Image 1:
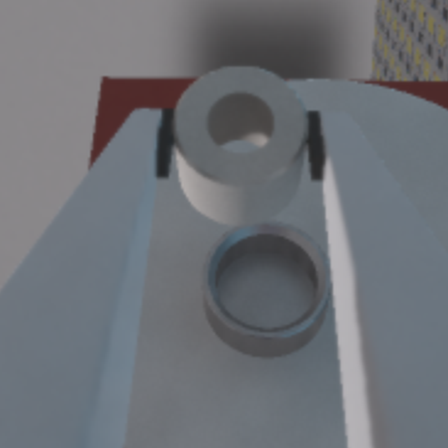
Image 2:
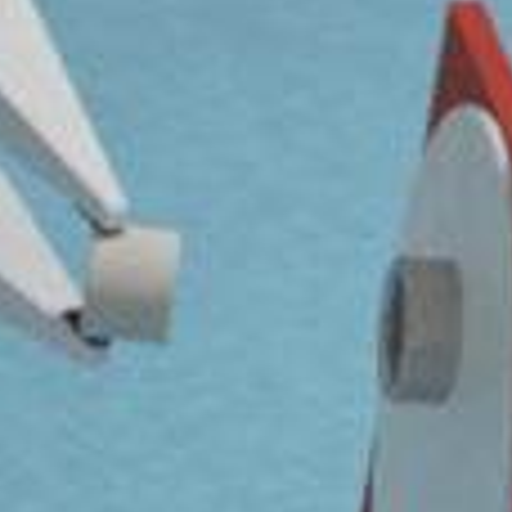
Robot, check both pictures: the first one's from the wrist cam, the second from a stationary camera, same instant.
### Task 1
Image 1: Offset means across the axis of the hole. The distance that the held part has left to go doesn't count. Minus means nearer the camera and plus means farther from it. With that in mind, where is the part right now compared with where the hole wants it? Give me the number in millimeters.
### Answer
-1.2 mm

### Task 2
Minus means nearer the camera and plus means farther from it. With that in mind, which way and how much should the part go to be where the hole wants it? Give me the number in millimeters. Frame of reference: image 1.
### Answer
+1.2 mm

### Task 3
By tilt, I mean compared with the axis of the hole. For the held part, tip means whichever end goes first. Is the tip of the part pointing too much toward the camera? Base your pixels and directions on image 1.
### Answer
No

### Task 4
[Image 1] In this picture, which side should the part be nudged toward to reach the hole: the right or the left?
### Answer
It should be nudged toward the right.

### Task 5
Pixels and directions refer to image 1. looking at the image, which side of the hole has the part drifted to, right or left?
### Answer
left
